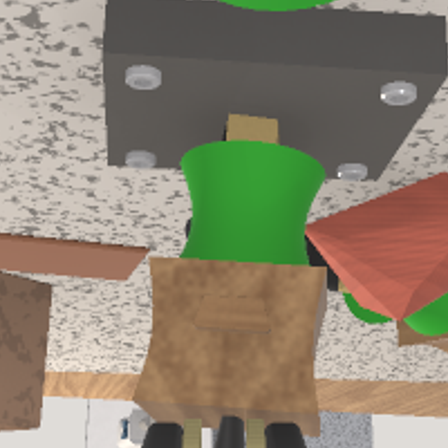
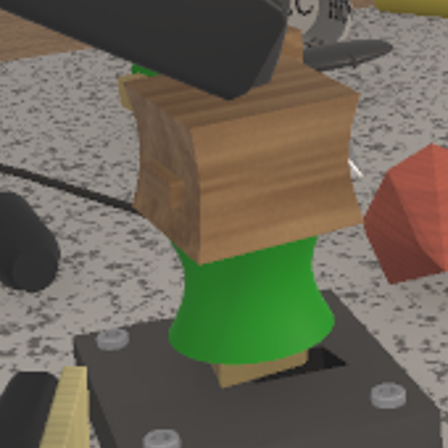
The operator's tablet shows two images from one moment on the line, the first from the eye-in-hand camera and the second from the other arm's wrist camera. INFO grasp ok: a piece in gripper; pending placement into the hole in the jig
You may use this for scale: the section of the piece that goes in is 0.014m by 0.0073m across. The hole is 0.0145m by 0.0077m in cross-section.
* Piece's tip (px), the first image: (256, 132)
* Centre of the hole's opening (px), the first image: (245, 143)
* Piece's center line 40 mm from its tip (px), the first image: (234, 397)
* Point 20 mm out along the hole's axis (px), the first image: (243, 266)
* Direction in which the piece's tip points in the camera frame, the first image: [0.09, -0.93, 0.36]
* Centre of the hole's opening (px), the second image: (294, 363)
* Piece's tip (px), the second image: (253, 365)
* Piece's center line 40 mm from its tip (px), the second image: (239, 108)
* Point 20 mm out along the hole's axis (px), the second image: (286, 235)
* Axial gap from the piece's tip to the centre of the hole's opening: 0 mm
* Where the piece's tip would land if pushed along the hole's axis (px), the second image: (254, 368)
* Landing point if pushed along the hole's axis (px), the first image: (256, 129)
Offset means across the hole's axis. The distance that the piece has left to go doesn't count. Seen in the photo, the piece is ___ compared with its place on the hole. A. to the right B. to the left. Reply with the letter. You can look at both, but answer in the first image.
A
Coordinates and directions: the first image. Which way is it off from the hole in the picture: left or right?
Right
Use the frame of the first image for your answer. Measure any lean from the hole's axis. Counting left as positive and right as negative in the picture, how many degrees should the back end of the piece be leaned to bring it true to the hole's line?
-3°
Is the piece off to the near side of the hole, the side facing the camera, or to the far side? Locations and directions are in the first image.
near
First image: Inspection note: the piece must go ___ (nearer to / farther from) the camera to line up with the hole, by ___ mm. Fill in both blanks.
Farther from, 6 mm
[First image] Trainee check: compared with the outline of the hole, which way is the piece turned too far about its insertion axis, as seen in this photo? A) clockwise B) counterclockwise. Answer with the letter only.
B
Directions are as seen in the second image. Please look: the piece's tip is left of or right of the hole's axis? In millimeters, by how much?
Left, 6 mm
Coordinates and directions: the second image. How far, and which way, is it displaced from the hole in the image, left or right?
6 mm left
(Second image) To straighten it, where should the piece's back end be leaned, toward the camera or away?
It should be leaned away from the camera.
